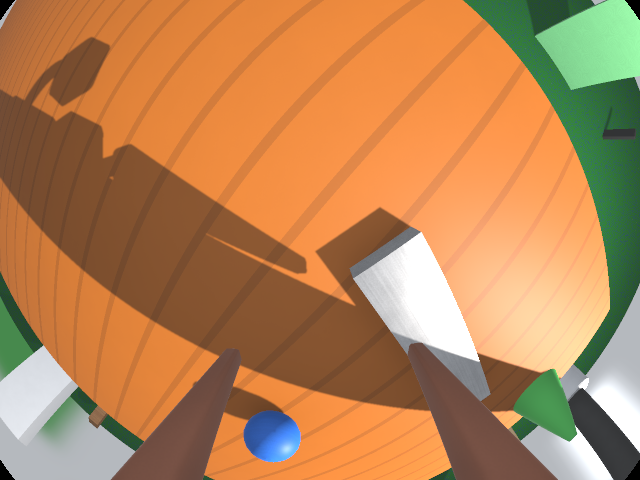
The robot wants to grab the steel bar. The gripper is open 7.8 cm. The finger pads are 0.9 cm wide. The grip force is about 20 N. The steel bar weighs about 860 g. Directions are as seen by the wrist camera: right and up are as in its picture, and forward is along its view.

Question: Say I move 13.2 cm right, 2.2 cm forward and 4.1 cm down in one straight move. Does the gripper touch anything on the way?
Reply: No

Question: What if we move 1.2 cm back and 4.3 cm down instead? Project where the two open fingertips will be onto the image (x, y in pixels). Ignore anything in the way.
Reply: (244, 435) and (403, 431)

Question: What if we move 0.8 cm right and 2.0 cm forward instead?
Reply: (266, 339) and (410, 332)
